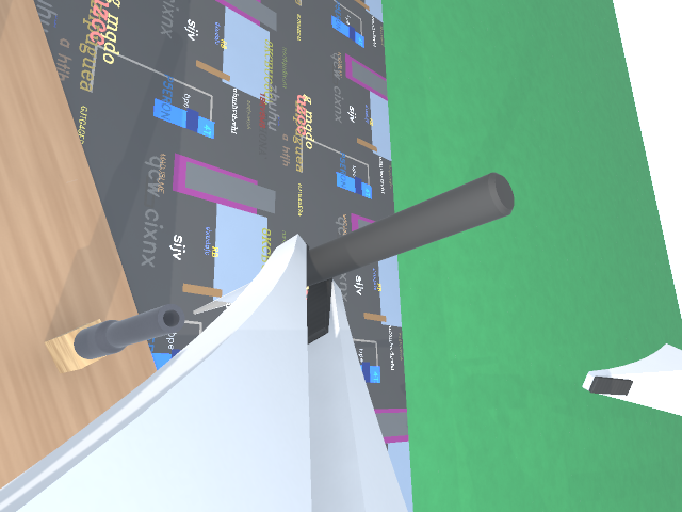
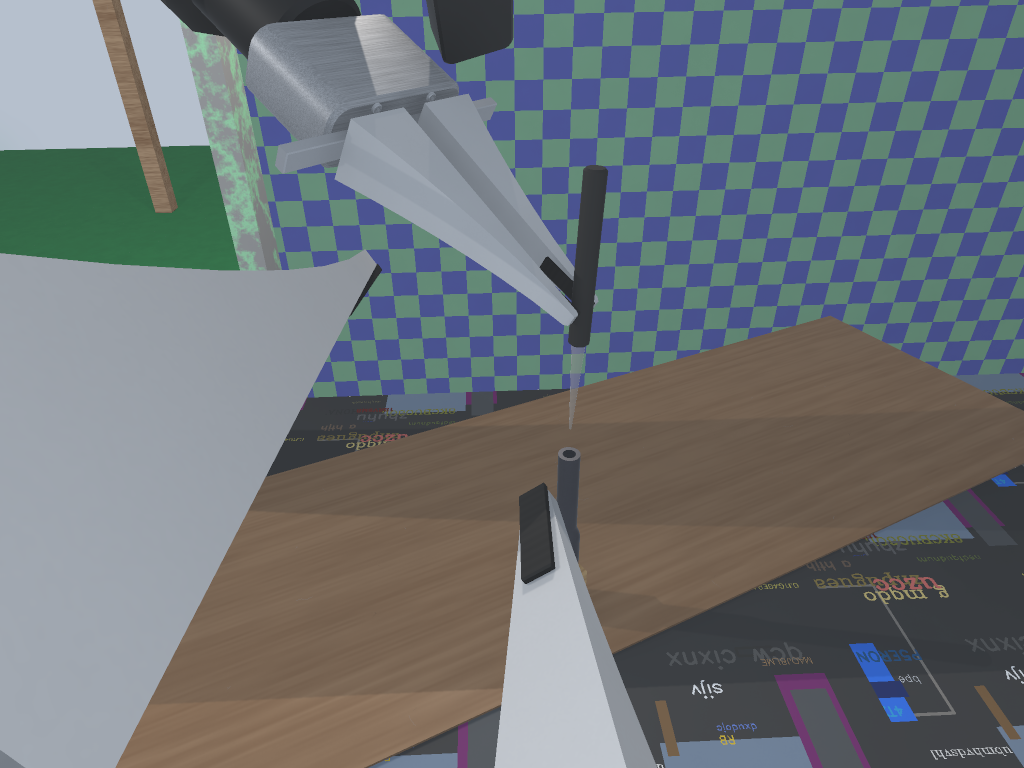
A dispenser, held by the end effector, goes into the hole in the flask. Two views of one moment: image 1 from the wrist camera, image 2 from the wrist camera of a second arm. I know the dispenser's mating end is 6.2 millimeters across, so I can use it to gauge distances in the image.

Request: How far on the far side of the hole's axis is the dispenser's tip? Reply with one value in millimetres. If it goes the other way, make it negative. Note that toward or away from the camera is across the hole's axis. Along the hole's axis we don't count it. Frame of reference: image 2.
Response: -0.7
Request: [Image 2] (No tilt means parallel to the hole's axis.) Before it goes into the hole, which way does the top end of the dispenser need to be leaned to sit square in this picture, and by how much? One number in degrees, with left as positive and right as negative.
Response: 3°
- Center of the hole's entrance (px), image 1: [171, 318]
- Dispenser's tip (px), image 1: [194, 312]
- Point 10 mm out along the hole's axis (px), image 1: [184, 314]
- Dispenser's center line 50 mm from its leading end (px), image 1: [281, 278]
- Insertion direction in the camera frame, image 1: [-0.71, 0.23, 0.67]
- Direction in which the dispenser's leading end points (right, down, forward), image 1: [-0.71, 0.27, 0.65]
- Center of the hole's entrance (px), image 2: [569, 453]
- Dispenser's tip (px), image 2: [570, 428]
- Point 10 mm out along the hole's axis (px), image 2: [570, 437]
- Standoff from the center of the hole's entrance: 16.1 mm
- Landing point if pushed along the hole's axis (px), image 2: [569, 454]
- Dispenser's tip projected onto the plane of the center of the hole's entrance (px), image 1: [173, 319]
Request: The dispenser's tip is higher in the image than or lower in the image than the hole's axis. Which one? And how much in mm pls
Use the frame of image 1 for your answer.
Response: Lower, 0.5 mm
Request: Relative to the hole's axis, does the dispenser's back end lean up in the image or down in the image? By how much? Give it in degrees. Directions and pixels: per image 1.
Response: Up, 2 degrees
